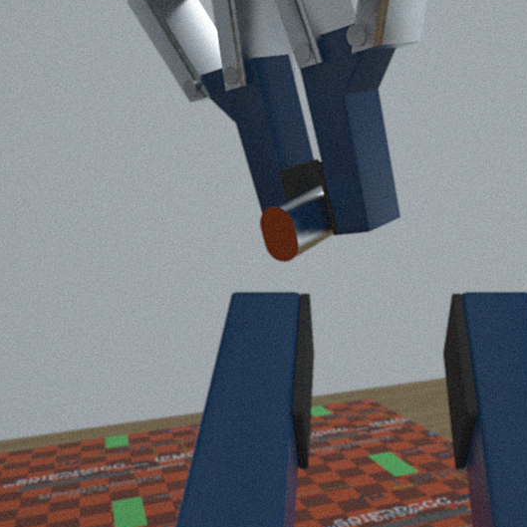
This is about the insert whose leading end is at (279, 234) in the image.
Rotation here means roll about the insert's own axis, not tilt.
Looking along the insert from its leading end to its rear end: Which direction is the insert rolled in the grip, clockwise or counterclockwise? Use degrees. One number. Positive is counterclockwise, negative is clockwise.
0

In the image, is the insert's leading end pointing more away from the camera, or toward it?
toward
